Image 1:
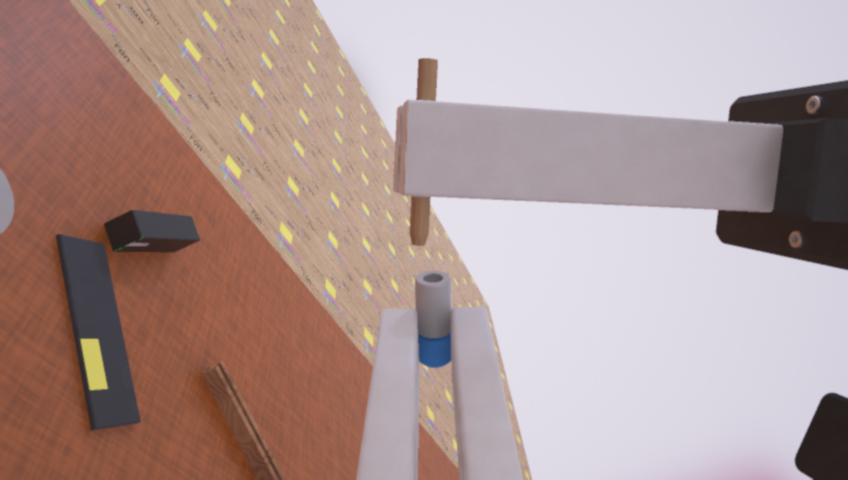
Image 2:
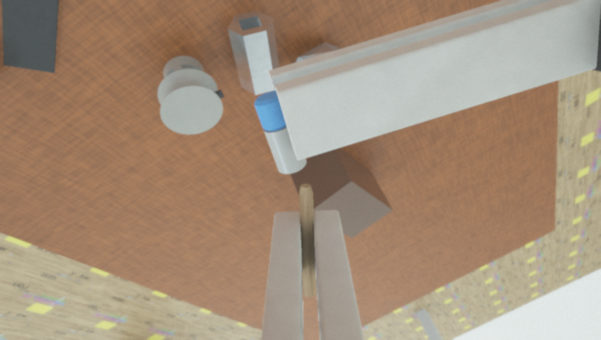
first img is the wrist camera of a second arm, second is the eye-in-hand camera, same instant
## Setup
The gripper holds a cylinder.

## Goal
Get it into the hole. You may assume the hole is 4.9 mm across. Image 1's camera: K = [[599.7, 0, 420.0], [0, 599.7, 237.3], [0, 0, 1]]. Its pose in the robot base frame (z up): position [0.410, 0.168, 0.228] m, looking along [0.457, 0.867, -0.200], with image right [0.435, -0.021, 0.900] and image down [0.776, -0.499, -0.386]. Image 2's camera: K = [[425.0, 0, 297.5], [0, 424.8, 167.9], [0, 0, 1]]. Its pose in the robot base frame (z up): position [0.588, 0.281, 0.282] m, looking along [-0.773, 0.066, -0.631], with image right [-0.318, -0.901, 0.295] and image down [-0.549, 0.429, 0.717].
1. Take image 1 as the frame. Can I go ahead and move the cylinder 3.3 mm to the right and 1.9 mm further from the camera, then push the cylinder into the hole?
No. Tilt the cylinder's tail end 5 deg to the left and 15 deg nearer to the camera, pivoting on its tip. Then make that move, and slide it straight in.
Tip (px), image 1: [418, 244]
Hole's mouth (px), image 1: [433, 277]
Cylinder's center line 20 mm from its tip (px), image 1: [422, 160]
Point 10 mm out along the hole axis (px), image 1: [432, 240]
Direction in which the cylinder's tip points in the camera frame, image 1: [-0.05, 0.99, 0.12]
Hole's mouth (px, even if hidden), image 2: [292, 166]
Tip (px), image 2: [305, 185]
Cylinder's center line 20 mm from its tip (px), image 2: [307, 238]
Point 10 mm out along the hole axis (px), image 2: [301, 192]
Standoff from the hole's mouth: 9.8 mm
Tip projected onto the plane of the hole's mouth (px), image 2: [297, 160]
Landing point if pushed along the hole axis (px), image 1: [419, 281]
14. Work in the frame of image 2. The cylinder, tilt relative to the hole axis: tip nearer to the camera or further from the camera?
Further
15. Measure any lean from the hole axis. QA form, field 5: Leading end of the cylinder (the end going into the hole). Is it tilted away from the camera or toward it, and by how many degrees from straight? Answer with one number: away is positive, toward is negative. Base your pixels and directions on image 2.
5°
